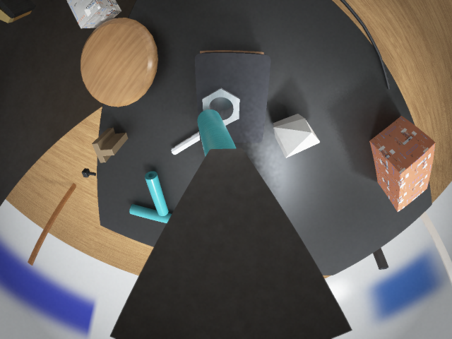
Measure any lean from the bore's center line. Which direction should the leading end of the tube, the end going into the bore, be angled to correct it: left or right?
right

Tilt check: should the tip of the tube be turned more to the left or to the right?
right

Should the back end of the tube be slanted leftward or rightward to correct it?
It should be slanted leftward.

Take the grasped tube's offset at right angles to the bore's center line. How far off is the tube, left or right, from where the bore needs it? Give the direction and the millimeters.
8.9 mm left

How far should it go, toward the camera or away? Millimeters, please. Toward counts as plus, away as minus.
+10.9 mm
